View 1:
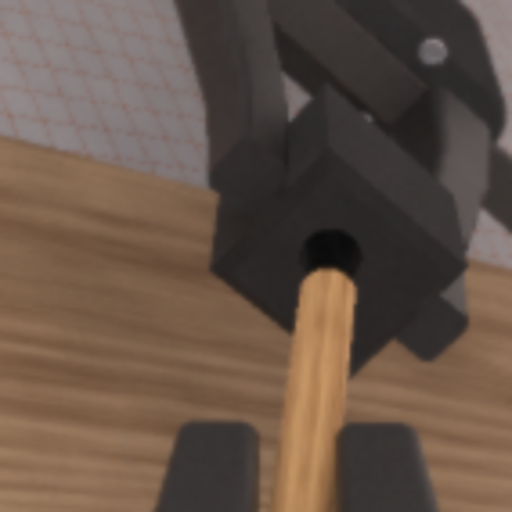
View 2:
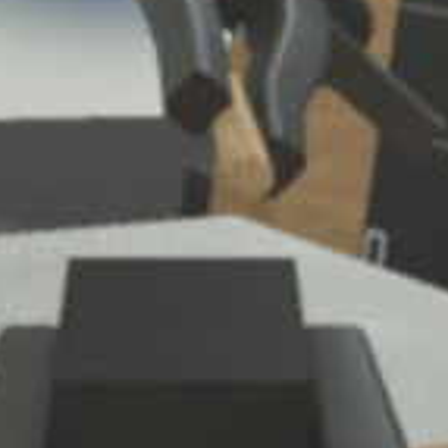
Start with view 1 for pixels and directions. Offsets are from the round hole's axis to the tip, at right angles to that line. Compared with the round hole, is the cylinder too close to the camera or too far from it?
Too close

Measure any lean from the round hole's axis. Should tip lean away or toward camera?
away

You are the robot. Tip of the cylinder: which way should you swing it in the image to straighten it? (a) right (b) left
b

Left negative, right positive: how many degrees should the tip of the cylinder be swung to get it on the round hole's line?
-5°
